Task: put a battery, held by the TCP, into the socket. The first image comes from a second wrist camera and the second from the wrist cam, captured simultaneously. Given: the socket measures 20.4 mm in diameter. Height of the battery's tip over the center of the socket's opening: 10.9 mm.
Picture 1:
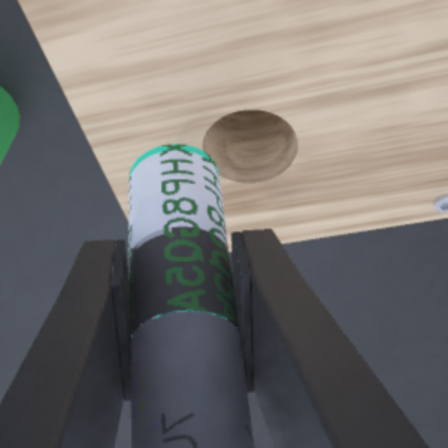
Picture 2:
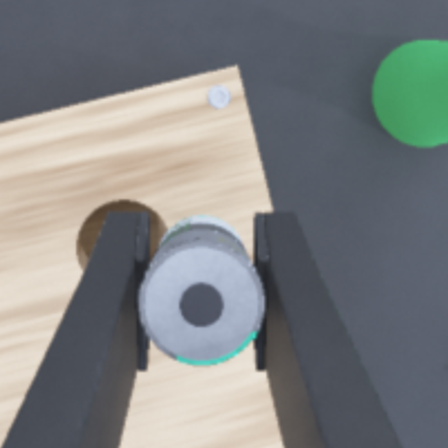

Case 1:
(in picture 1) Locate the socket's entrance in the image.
[249, 148]
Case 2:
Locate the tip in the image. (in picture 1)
[173, 177]
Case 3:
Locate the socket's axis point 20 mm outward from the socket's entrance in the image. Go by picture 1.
[251, 215]
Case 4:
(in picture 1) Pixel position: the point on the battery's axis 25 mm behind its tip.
[180, 271]
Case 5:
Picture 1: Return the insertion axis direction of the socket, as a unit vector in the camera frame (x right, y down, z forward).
[0.05, -0.75, 0.65]
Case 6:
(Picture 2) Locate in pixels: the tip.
[201, 259]
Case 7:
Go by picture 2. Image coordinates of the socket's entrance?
[124, 247]
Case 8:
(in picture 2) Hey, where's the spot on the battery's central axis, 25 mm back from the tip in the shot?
[201, 273]
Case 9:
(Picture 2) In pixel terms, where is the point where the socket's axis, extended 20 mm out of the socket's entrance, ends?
[126, 256]
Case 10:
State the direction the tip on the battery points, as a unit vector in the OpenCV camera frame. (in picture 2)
[0.00, -0.03, 1.00]
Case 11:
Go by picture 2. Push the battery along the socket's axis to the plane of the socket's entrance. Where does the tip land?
[196, 254]
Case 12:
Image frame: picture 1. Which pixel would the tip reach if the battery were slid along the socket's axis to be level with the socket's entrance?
[176, 142]
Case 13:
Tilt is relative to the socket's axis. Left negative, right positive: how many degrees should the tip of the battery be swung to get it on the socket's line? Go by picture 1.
6°
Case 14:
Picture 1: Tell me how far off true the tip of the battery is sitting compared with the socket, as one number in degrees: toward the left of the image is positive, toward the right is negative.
6°
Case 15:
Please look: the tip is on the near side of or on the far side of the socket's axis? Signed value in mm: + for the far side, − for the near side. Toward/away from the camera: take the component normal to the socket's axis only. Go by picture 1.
-1.3
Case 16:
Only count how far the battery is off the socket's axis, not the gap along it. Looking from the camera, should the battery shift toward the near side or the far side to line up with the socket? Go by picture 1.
Far side
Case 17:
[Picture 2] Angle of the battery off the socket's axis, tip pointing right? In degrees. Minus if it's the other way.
6
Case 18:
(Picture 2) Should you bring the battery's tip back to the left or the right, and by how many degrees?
The left, 6°
